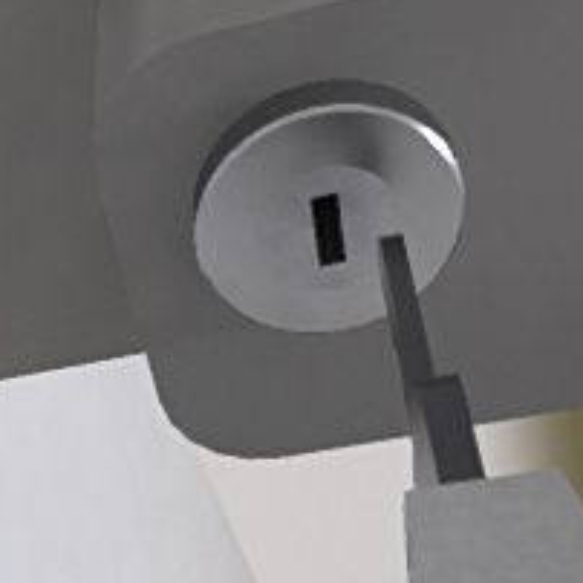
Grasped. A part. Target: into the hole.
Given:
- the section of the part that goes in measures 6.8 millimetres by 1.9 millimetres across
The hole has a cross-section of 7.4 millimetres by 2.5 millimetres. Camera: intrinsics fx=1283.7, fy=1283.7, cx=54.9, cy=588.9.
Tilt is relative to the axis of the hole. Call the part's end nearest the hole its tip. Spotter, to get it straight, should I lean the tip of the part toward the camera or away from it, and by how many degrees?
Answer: Away from the camera, 6°
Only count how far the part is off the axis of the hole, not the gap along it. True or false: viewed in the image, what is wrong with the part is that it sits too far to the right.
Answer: True
